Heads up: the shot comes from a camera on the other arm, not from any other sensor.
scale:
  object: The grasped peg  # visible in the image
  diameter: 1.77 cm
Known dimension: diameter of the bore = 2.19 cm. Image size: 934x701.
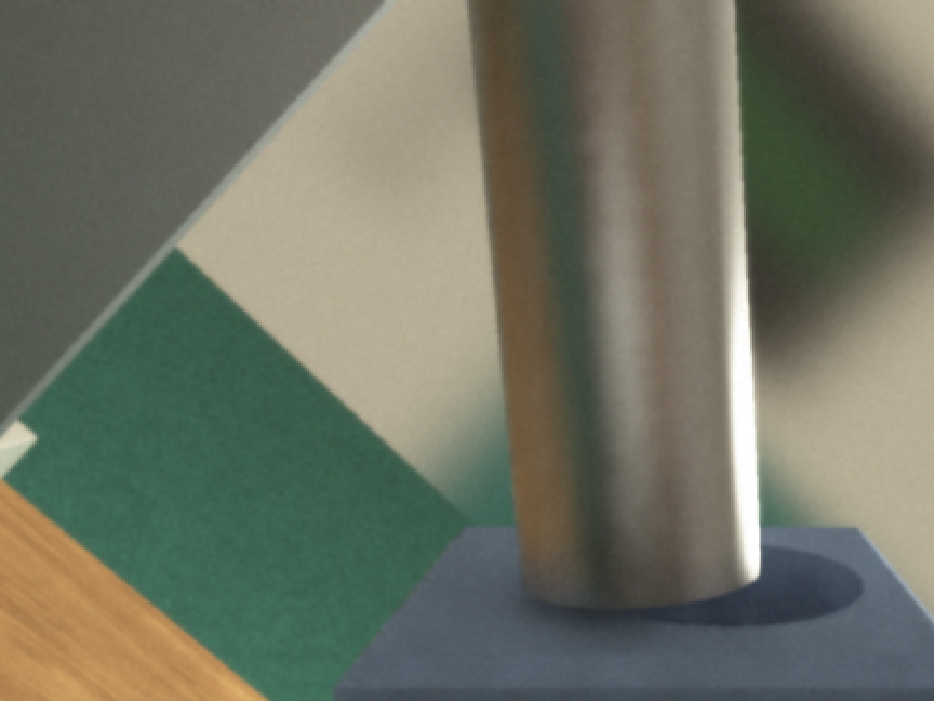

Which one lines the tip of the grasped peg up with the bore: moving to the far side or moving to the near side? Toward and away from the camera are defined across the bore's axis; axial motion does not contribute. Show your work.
Leading end at (640, 574), bore at (721, 578)
Gap along the axis ≈ 1.2 mm
Pushed straight in, it lands at (640, 590)
Its miss has a component of 12.3 px to the near side
Scale that way ≈ 3.95 px/mm
Offset = 12.3 / 3.95 = 3.1 mm
Answer: Far side
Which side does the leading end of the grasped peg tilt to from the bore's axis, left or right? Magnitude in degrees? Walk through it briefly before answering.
Leading end at (640, 574)
30 mm back along its center line: (611, 151)
If it were straight, that would be at (638, 147)
The difference has a component of 27.7 px left
At about 14.7 px/mm, that's 27.7 / 14.7 = 1.9 mm
Its tail end leans asin(1.9 / 30) = 4° that way, so its leading end points right
Answer: 4° right
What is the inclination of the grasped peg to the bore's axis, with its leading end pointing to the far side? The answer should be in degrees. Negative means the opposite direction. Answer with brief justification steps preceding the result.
If it were straight, the grasped peg would be seen about 73° from end-on
It's seen about 76° from end-on
Its tail end leans 76 - 73 = 3° to the far side, so its leading end points to the near side
Answer: -3
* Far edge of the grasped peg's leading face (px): (645, 548)
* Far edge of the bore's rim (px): (716, 542)
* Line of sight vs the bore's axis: 73°
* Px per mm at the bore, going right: 12.9
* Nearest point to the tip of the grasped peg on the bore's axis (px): (721, 563)
